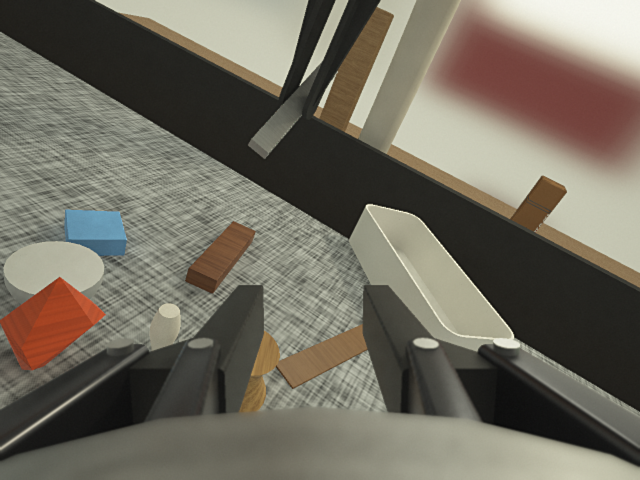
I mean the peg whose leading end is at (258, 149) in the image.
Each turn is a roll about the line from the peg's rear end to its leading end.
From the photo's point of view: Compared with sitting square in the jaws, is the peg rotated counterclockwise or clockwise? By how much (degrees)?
Clockwise, 21°

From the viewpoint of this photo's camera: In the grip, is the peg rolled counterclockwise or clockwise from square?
Clockwise

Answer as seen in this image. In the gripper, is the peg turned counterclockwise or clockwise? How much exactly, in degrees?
Clockwise, 21°

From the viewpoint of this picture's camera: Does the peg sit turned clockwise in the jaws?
Yes
